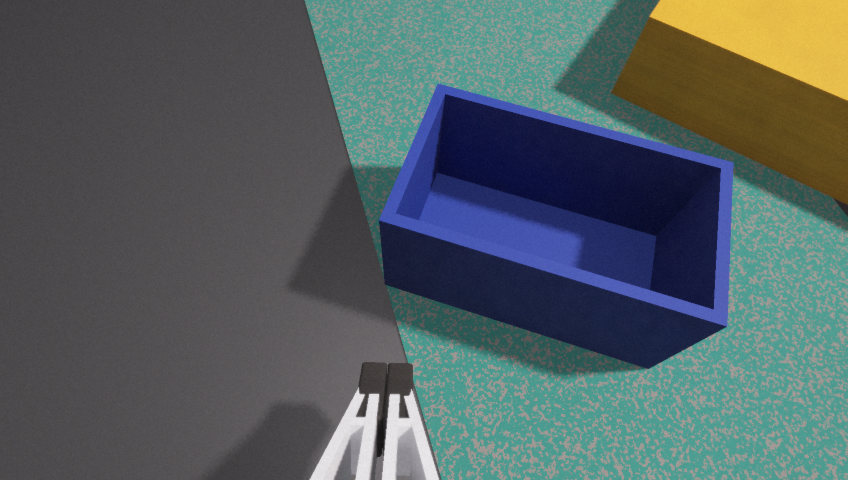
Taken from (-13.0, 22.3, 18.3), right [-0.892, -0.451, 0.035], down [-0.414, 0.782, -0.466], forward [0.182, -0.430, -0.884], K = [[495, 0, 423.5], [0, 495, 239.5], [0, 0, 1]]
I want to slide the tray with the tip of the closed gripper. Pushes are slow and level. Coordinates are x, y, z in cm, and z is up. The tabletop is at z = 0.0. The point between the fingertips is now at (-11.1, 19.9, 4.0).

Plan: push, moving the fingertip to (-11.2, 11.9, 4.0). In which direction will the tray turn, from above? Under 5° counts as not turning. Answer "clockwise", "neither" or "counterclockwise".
clockwise

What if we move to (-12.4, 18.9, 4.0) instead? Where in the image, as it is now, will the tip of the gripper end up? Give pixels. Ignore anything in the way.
(442, 372)

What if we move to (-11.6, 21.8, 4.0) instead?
(367, 454)

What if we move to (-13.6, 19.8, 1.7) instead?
(458, 431)

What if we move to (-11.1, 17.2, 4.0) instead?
(429, 302)

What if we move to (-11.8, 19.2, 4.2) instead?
(419, 368)

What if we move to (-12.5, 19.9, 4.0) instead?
(428, 404)
